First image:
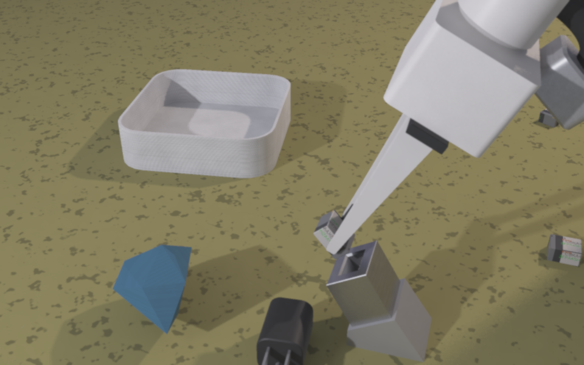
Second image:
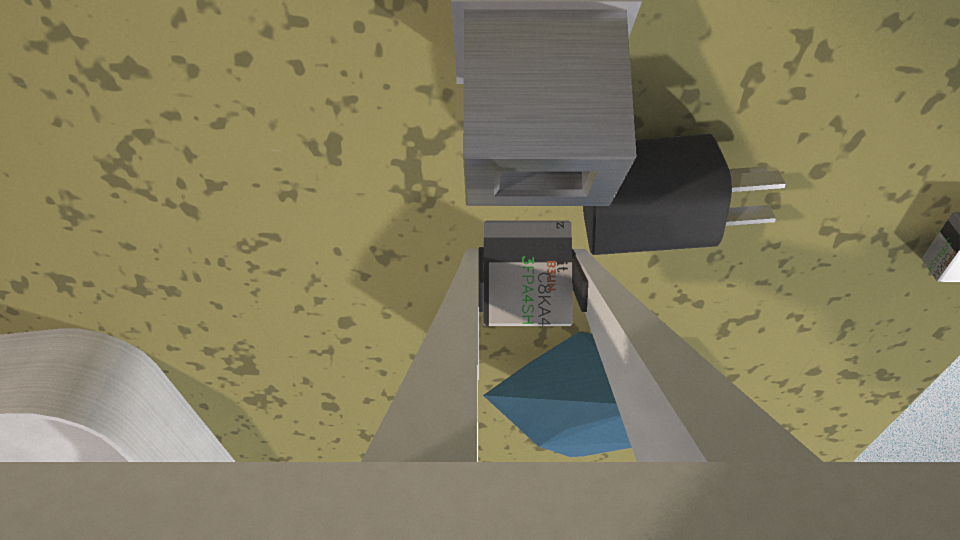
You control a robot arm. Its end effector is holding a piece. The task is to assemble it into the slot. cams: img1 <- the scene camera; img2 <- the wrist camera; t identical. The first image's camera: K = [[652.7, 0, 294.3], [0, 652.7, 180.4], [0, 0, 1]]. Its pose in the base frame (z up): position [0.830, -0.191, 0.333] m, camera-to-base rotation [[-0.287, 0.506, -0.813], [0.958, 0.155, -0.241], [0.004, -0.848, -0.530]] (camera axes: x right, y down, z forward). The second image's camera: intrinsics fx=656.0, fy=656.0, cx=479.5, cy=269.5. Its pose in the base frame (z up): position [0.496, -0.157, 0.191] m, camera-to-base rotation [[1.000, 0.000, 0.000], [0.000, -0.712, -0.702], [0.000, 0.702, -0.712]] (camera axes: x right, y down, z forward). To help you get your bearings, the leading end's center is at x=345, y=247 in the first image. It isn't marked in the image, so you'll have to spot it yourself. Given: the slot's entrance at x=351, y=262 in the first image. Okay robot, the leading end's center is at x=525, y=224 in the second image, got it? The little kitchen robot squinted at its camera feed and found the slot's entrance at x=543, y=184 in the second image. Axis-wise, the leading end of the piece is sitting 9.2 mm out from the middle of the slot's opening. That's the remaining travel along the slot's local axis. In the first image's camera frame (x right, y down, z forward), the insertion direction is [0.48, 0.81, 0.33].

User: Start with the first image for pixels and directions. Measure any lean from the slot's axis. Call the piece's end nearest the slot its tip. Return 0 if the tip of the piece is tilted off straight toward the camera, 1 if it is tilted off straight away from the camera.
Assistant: 0
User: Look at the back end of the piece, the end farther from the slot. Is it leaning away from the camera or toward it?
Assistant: Away
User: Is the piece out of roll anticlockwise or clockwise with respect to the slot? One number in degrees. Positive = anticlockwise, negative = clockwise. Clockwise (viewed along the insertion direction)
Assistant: 0
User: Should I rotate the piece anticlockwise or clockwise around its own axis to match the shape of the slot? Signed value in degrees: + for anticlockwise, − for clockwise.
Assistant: 0
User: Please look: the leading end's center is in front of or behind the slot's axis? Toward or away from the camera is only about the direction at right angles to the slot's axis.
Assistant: behind
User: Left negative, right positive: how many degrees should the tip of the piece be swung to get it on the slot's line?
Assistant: -8°
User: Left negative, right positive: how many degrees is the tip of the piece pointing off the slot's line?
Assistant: 8°
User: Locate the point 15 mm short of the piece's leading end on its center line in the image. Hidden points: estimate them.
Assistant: x=331, y=230
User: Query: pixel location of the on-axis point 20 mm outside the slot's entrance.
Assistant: x=337, y=237
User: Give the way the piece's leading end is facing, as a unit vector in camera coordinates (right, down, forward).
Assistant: [0.62, 0.75, 0.25]
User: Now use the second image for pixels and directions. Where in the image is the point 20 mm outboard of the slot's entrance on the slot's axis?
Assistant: x=545, y=270
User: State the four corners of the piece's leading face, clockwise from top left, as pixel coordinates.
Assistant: x=486, y=220, x=568, y=220, x=562, y=228, x=485, y=227
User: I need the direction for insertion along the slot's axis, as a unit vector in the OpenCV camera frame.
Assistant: [0.00, -0.97, 0.26]
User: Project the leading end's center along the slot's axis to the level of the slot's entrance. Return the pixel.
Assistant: x=525, y=185
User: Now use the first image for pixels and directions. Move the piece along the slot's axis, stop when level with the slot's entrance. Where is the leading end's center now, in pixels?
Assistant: x=352, y=258
